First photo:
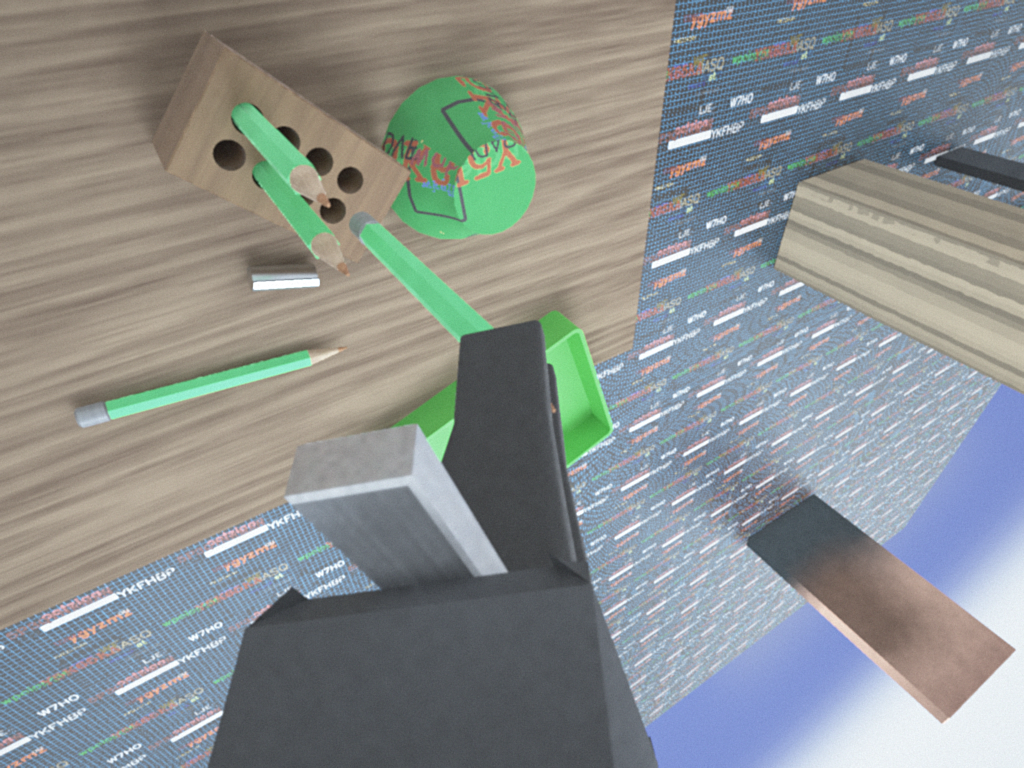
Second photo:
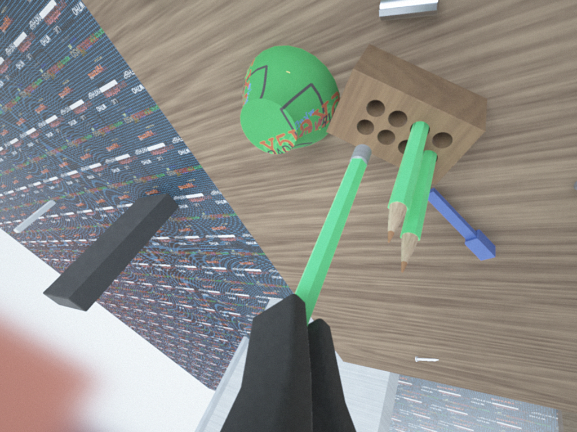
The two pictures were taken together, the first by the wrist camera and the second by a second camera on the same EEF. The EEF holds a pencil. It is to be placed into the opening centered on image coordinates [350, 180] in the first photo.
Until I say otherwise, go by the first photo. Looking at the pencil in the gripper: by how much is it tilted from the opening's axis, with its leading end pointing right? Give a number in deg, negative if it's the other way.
0
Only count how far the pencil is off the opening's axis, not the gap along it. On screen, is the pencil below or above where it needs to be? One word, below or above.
below
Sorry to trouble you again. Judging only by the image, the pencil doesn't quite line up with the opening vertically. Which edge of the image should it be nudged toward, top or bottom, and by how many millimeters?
Top, 3.6 mm
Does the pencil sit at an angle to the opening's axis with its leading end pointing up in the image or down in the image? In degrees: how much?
Down, 2 degrees
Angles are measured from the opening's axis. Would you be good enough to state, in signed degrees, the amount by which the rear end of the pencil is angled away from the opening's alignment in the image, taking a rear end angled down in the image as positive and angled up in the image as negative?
-2°
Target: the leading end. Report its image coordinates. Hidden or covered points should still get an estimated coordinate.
(360, 223)
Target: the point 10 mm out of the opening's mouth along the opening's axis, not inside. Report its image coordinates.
(359, 188)
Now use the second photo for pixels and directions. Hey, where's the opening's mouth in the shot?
(365, 127)
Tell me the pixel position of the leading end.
(363, 150)
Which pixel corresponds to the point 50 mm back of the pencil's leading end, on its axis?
(335, 221)
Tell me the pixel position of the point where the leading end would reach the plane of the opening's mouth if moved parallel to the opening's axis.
(377, 119)
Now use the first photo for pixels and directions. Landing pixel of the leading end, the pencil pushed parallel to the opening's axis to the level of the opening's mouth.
(331, 193)
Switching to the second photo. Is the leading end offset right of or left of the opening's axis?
Right
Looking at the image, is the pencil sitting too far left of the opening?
No
